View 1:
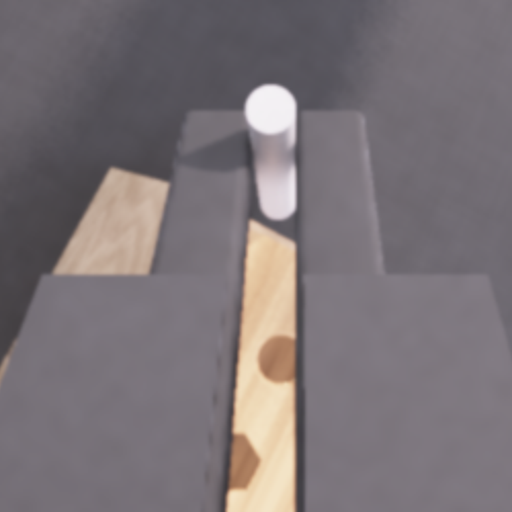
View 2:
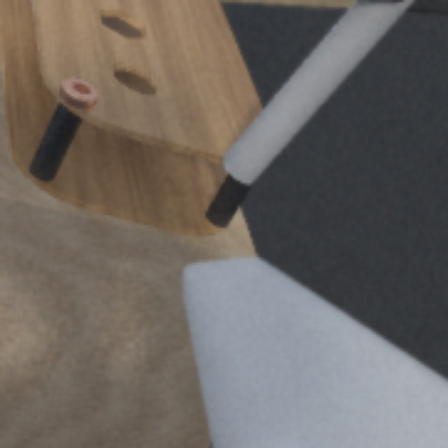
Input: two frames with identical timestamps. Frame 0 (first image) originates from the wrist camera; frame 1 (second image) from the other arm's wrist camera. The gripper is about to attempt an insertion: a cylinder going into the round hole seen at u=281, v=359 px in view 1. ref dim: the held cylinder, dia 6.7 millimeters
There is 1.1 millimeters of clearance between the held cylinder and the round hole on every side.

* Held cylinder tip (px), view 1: [278, 201]
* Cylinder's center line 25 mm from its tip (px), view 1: [275, 173]
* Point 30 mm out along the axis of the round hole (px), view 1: [295, 375]
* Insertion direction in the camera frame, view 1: [-0.09, 0.21, 0.97]
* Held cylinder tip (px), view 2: [238, 169]
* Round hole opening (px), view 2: [137, 78]
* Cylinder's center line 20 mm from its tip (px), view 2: [310, 86]
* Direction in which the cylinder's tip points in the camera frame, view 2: [-0.54, 0.69, 0.49]
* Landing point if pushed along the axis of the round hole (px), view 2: [232, 179]
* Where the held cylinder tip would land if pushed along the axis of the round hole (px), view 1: [277, 202]
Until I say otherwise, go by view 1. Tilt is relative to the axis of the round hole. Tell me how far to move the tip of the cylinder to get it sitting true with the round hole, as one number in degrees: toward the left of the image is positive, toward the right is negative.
5°
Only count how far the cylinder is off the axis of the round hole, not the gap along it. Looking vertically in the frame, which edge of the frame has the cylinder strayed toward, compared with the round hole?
The top edge
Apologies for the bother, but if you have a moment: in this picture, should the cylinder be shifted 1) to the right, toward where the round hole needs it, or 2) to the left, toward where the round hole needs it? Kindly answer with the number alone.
1
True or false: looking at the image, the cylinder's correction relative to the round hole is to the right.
True
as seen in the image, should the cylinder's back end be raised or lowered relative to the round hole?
it should be lowered.
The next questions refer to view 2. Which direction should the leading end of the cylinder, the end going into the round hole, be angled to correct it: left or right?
right
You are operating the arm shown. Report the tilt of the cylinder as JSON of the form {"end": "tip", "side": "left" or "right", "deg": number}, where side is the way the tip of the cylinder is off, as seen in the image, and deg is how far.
{"end": "tip", "side": "left", "deg": 10}
